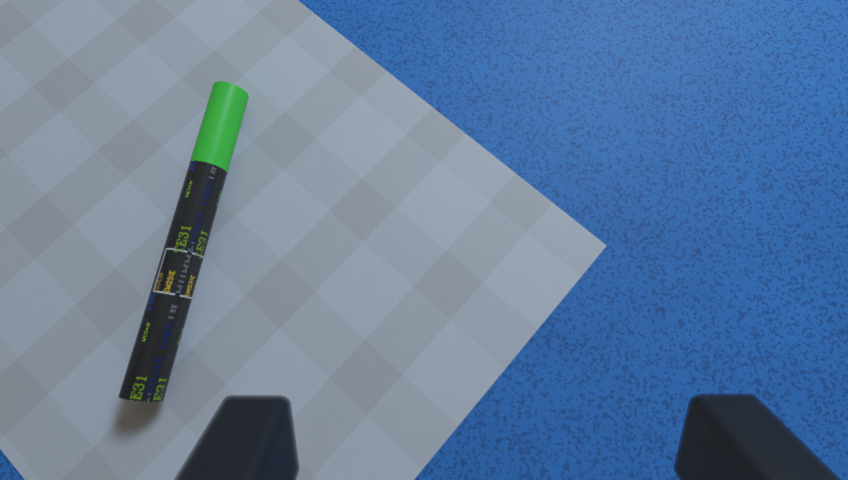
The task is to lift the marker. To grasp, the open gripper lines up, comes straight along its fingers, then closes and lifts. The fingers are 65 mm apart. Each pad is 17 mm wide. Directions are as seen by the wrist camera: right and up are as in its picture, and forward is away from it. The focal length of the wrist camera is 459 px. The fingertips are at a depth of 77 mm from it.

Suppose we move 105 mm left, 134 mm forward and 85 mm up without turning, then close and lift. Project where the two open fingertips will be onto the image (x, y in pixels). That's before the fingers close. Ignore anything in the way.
(148, 127) and (289, 125)

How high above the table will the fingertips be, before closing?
10 mm

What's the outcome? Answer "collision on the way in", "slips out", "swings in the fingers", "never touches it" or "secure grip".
secure grip
